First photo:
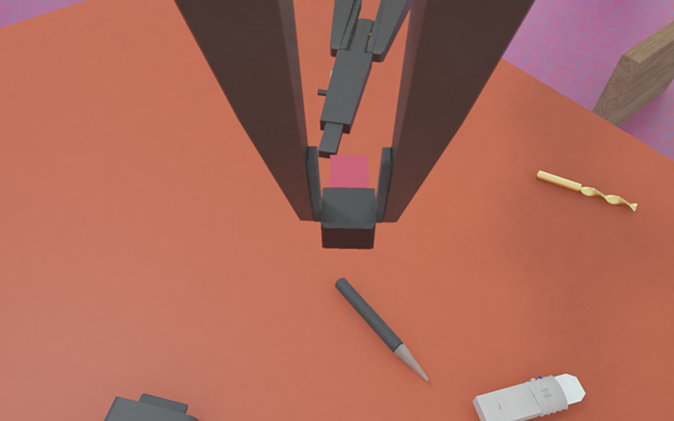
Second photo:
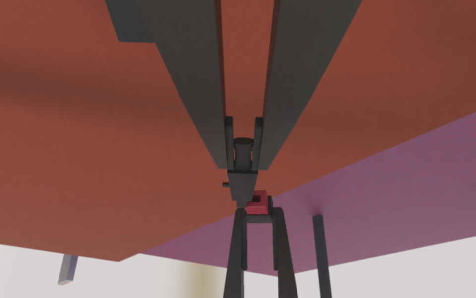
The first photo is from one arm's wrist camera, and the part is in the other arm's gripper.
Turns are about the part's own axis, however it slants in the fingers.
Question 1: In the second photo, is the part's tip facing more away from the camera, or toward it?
away

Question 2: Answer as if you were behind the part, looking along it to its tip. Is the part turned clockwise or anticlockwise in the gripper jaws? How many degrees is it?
0 degrees

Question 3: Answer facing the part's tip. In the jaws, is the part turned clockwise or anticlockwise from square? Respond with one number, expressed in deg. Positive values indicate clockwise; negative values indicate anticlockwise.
0
